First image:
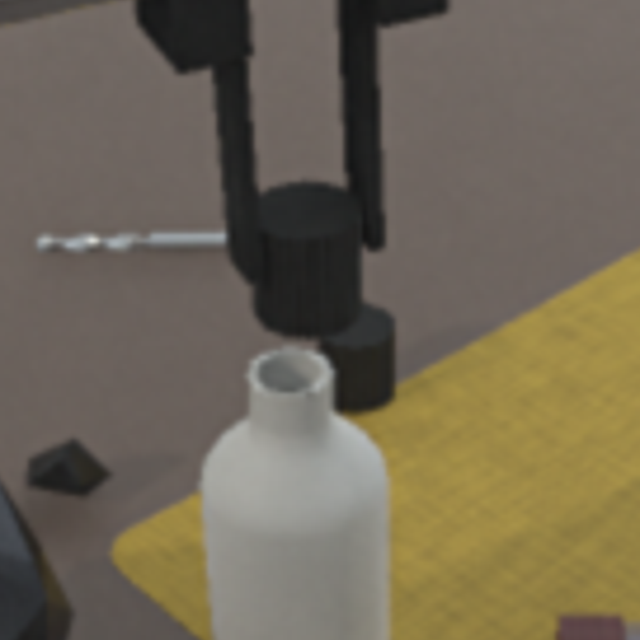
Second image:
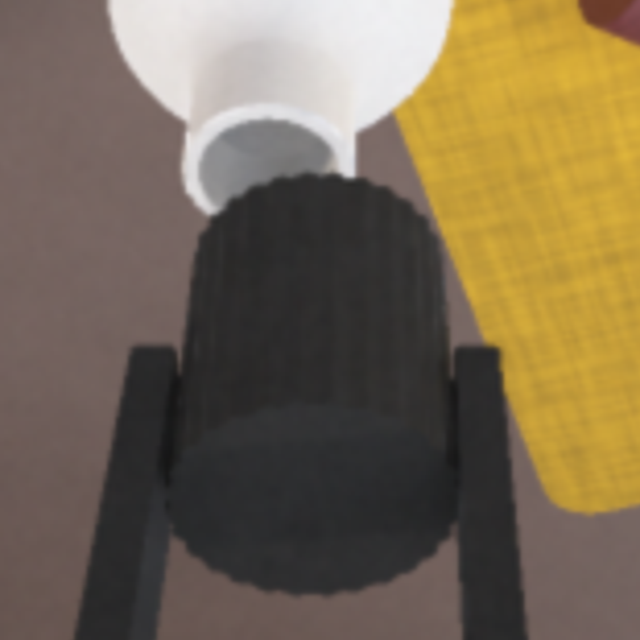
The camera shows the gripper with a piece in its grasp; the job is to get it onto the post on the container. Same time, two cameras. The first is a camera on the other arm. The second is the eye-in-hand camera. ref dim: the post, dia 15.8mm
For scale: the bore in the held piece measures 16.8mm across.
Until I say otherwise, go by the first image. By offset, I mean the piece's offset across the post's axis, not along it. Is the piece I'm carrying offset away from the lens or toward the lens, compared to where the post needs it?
It's offset away from the lens.
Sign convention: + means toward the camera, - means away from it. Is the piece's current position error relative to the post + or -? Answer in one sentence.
The error is -.
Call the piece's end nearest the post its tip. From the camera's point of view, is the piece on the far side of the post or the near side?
The far side
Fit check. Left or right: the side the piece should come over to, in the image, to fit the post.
Left
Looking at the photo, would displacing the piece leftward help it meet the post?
Yes
